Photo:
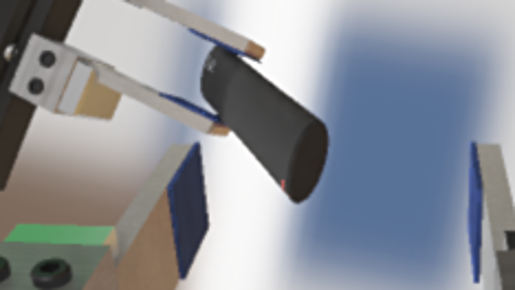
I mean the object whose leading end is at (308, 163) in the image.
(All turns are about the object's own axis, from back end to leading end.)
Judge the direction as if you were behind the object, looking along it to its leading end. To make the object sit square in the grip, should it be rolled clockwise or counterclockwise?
Counterclockwise
